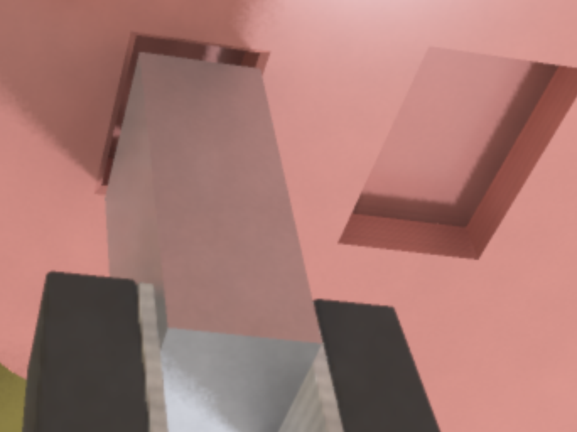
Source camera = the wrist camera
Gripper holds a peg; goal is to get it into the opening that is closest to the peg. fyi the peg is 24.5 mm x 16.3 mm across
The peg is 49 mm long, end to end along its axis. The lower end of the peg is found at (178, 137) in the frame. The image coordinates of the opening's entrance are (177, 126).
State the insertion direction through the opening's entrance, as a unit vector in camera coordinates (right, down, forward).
[-0.03, -0.77, 0.64]
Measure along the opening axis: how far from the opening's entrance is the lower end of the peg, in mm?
2 mm
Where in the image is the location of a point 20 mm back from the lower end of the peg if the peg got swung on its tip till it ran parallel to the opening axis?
(191, 233)
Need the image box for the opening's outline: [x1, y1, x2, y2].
[101, 39, 261, 202]
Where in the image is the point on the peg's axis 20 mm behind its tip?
(191, 233)
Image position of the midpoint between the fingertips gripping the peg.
(206, 341)
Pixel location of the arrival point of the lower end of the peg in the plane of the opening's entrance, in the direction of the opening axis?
(177, 126)
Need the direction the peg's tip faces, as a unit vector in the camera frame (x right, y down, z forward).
[-0.03, -0.77, 0.64]
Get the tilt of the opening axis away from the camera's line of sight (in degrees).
37
